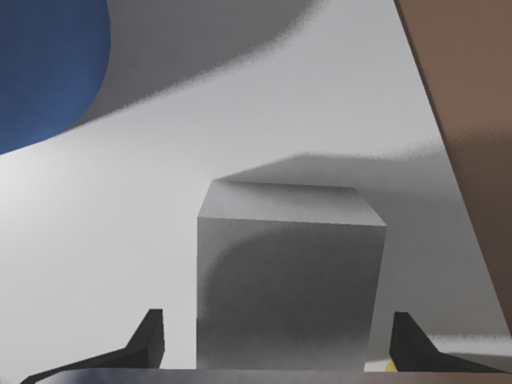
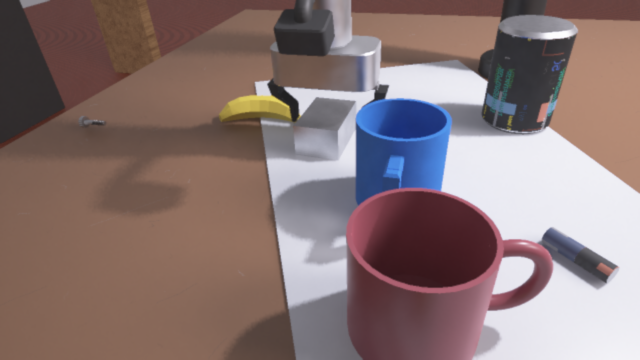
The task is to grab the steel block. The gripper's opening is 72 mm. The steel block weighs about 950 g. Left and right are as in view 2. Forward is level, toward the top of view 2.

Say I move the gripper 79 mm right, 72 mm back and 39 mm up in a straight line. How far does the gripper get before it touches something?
About 15 mm
